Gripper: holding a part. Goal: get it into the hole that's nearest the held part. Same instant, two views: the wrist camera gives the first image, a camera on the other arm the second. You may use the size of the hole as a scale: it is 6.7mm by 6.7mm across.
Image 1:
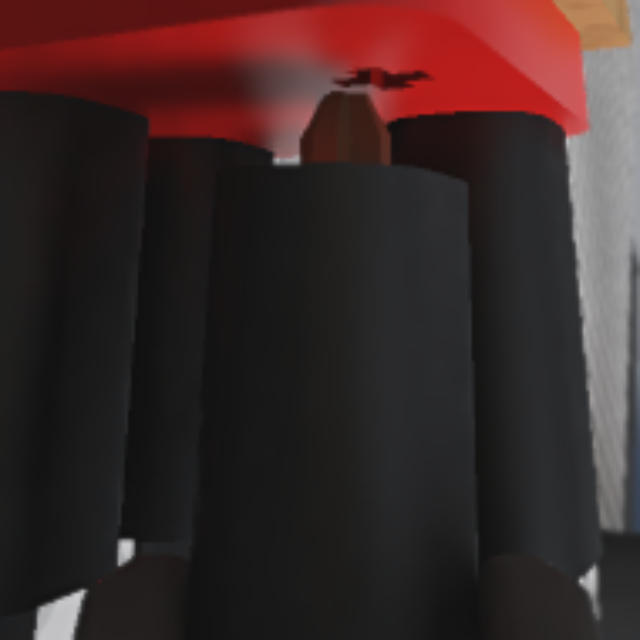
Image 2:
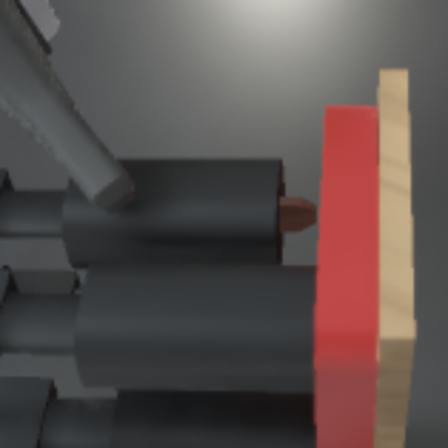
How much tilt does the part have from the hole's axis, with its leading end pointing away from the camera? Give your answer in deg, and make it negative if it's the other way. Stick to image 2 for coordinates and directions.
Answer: -1
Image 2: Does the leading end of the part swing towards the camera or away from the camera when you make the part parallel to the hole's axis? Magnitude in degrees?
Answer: 1° away
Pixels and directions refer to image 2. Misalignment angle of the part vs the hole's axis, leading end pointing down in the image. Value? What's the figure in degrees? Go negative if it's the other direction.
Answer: -1
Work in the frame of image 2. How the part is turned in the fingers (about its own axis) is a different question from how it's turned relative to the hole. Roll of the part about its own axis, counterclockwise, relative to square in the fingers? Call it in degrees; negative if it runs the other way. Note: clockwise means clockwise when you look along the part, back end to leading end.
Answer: 27
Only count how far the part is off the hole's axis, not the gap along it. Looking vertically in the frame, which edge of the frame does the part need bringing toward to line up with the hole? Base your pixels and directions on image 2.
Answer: The top edge
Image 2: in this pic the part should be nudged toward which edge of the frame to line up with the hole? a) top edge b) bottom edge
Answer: a
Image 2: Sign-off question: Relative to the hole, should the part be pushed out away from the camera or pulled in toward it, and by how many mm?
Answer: In toward the camera, 2.2 mm
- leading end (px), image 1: [346, 94]
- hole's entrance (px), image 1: [381, 79]
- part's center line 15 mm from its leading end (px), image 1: [342, 338]
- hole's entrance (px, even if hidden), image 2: [322, 209]
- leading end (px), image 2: [316, 214]
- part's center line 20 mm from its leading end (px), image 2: [186, 213]
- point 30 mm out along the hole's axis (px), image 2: [124, 205]
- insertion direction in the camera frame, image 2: [1.00, 0.02, -0.01]
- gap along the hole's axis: 1.0 mm
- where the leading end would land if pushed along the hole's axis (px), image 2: [323, 214]
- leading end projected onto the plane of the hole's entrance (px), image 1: [346, 80]
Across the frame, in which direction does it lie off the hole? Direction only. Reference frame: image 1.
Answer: left
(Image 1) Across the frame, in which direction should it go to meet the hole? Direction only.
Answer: right
